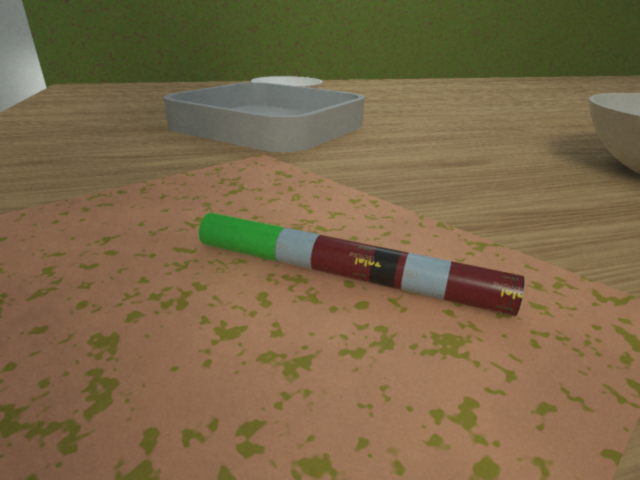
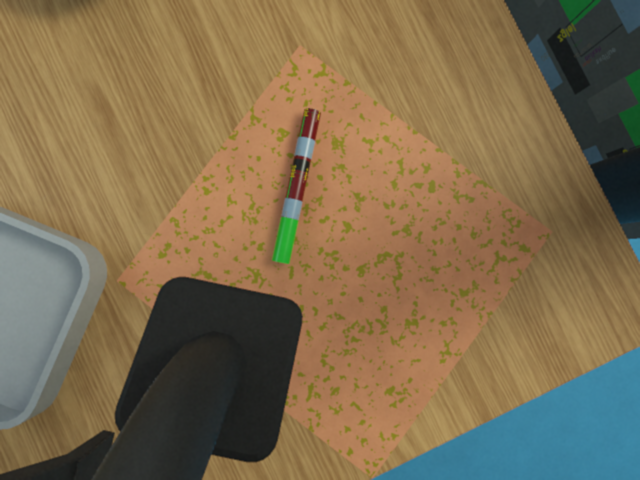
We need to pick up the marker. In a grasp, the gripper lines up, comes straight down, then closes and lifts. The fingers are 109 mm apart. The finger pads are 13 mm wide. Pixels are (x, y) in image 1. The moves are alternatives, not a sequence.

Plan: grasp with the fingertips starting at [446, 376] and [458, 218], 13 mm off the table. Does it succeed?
No.

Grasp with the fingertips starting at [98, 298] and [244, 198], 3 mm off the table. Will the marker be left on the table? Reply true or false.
true

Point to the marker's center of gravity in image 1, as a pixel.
[344, 258]

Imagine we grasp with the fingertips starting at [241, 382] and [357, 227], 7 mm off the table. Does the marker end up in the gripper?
Yes

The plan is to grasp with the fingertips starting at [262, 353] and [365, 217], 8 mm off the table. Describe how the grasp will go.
It's held firmly, and lifts cleanly.

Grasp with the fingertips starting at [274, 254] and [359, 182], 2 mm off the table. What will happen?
A finger hits the marker on the way in.

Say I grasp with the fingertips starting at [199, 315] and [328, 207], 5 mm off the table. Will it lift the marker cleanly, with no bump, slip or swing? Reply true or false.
true

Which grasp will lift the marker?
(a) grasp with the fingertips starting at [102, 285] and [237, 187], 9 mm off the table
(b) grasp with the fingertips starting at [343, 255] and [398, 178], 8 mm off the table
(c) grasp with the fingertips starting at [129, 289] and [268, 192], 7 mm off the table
(c)
